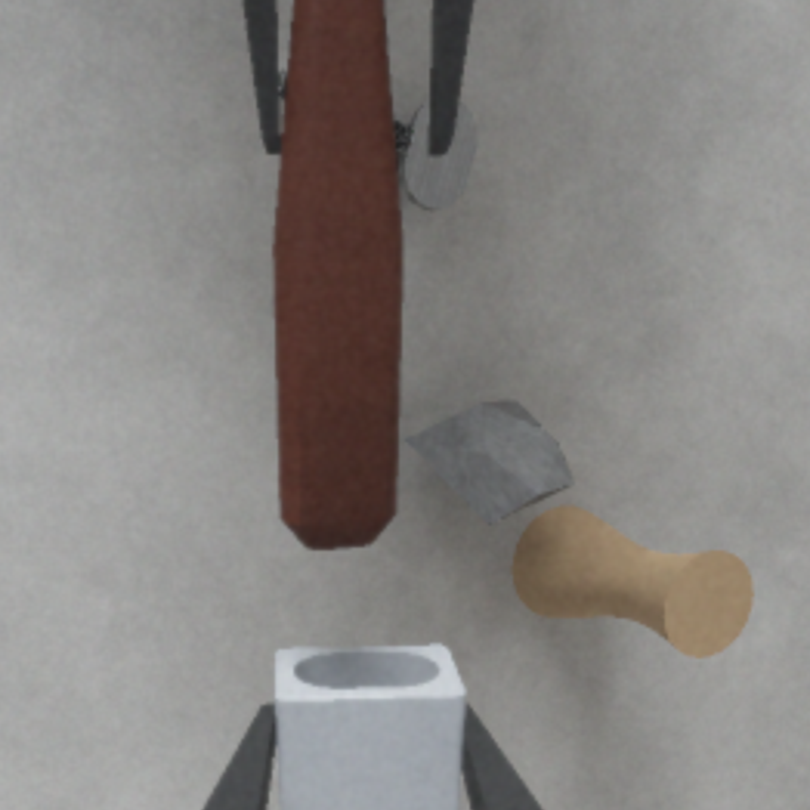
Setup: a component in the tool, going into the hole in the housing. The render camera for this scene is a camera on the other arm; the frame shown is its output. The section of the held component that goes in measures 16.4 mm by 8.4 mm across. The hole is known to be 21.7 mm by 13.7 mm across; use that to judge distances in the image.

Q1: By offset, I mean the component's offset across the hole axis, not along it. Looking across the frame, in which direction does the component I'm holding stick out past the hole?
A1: To the left.
